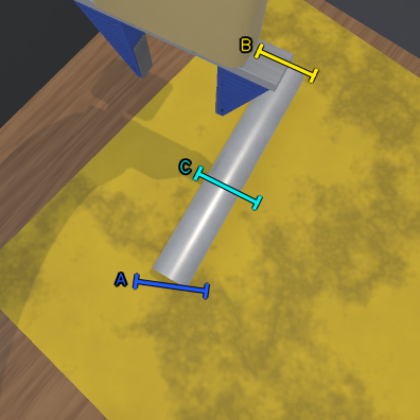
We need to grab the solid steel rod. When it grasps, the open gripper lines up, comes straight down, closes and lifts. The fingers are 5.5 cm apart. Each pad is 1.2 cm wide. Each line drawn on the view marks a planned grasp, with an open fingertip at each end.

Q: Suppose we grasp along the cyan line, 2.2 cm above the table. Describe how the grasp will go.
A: It slips out of the fingers as they lift.
